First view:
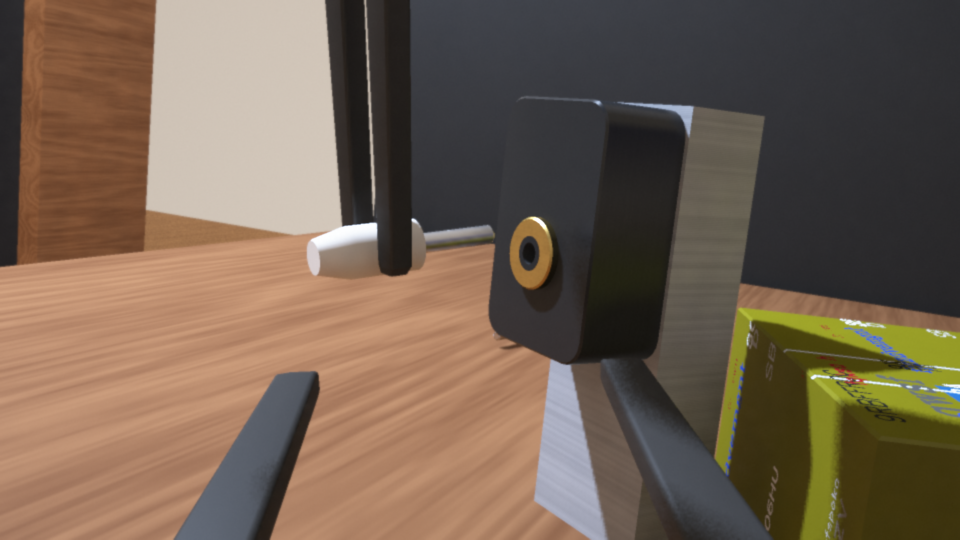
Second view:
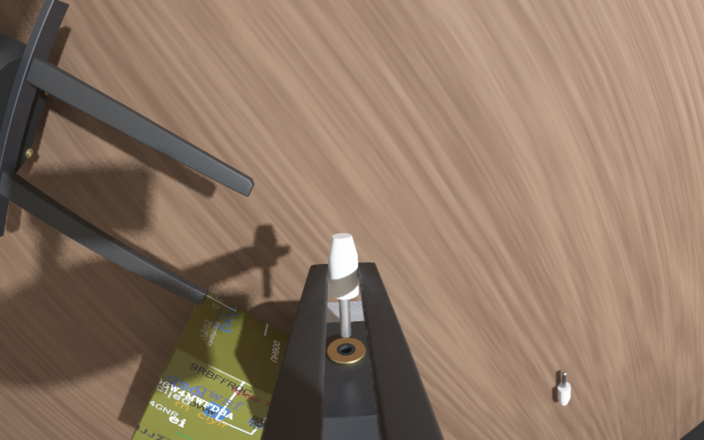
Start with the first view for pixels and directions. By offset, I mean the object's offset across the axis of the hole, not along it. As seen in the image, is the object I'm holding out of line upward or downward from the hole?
upward
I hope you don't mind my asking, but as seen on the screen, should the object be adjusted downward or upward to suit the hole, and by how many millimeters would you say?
Downward, 3.8 mm
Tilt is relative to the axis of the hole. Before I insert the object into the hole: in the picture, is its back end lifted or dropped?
Dropped
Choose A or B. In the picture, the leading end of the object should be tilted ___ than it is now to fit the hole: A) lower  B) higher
A
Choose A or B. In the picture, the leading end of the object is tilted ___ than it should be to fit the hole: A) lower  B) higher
B
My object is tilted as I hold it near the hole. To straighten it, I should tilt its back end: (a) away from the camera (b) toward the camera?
b
